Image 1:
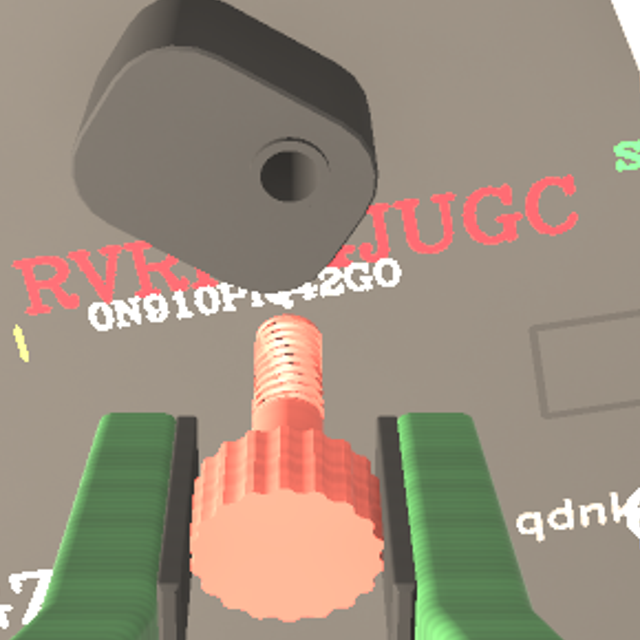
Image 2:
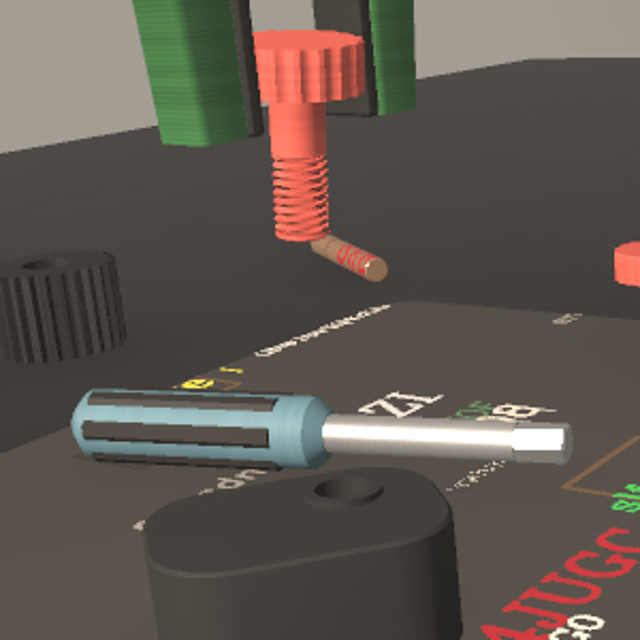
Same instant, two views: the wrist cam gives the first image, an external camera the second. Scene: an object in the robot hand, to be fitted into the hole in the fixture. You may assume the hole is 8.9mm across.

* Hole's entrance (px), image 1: (289, 176)
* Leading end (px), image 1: (288, 337)
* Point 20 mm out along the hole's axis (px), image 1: (289, 258)
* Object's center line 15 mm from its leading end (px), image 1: (287, 445)
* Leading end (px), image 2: (302, 234)
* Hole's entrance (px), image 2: (343, 487)
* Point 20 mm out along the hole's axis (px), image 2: (329, 361)
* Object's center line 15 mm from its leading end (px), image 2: (298, 131)
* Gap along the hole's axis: 38.8 mm
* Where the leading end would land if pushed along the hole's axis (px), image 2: (330, 484)
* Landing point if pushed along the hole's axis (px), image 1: (288, 161)
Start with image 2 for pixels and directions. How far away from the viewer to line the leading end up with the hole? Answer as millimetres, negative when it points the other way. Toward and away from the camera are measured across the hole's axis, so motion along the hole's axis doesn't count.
-1.9
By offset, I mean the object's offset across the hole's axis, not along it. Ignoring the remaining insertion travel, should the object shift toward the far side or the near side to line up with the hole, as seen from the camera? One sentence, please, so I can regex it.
It should shift toward the near side.
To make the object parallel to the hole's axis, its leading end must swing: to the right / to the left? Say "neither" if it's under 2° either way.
Right
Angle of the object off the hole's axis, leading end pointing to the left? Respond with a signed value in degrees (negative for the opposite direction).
+4
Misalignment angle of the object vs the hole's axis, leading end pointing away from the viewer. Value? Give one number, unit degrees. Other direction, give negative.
+5
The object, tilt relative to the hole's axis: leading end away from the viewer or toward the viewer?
Away
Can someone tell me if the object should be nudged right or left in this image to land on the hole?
It should be nudged right.
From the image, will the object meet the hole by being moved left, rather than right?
No
